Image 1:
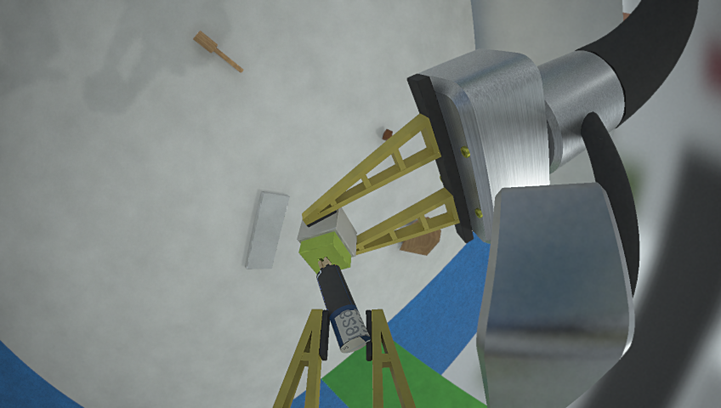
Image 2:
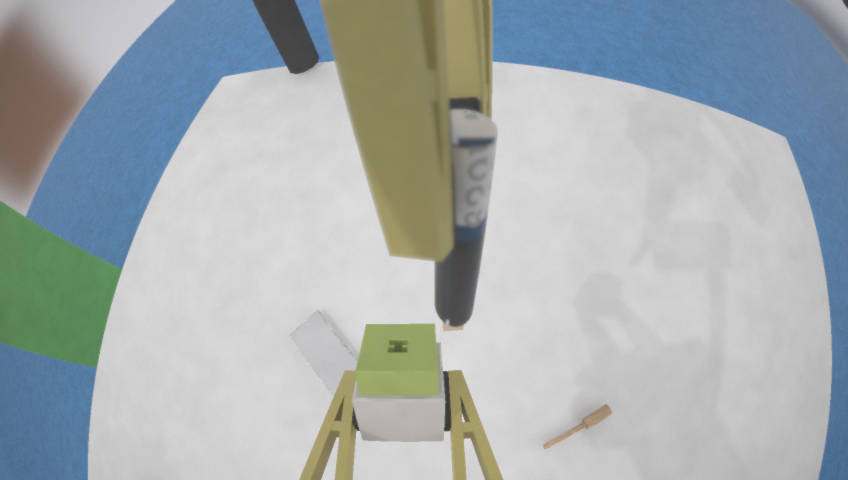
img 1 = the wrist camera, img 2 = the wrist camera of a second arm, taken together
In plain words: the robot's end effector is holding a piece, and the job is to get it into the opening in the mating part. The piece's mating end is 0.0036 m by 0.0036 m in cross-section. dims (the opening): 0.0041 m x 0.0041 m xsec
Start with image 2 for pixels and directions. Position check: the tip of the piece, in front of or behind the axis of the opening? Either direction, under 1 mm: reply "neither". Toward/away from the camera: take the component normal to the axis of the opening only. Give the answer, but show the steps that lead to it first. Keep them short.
Image 2: tip at (452, 322), opening at (398, 345)
Image 1: tip at (324, 262), opening at (324, 261)
Let g be the gap along the axis, d the offset away from image 2's camera, and s the offset to the right in image 2
s ≈ 10.7 mm
In image 2 it looks 3.3 mm out along the axis: 0.76 g + 0.65 d - 0.06 s = 3.3
In image 1 it looks -0.1 mm across the axis (right is positive): -0.82 d - 0.57 s = -0.1
Solving: g = 11.4 mm, d = -7.3 mm
=> In front
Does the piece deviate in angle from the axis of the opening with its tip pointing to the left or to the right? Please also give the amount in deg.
1 degree right
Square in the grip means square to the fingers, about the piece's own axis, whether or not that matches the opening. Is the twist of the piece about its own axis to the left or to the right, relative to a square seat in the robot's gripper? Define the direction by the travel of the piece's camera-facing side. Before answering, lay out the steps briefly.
Across its tip, its midline runs from (442, 323) to (462, 321)
Square in the fingers, that would run from (442, 319) to (461, 325)
So it's rolled about 25° to the right
=> Right
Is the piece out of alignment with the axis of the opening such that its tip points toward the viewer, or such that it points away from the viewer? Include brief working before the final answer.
If it were straight, the piece would be seen about 53° from end-on
It's seen about 31° from end-on
Its rear end leans 53 - 31 = 22° toward the viewer, so its tip points away from the viewer
=> Away
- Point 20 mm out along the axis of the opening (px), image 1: (319, 300)
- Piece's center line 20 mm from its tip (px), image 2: (458, 244)
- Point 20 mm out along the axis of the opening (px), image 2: (392, 263)
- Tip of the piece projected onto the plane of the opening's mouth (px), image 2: (450, 367)
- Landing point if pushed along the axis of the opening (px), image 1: (327, 240)
